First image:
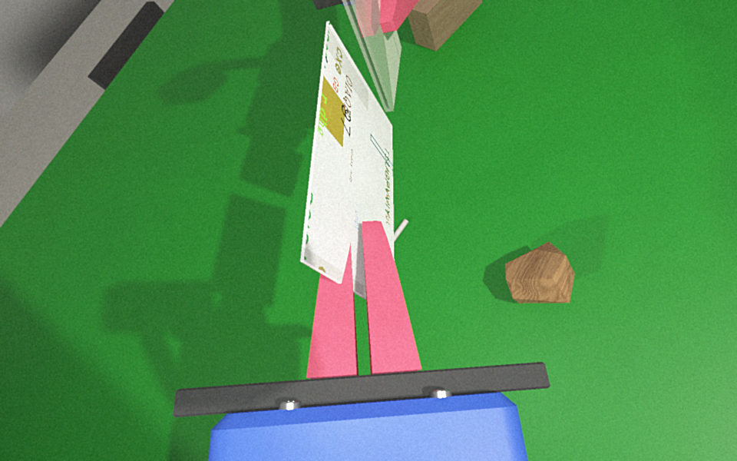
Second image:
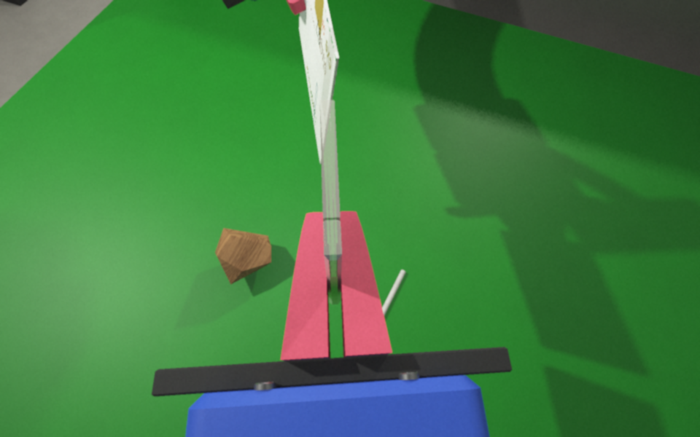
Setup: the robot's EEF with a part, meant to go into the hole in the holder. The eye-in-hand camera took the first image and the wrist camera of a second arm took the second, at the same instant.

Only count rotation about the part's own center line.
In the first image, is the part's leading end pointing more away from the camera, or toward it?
Away

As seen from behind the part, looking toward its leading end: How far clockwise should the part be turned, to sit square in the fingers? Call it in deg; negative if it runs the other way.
+26

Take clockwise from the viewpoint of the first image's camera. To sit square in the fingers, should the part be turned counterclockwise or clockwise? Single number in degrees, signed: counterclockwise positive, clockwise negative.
-26
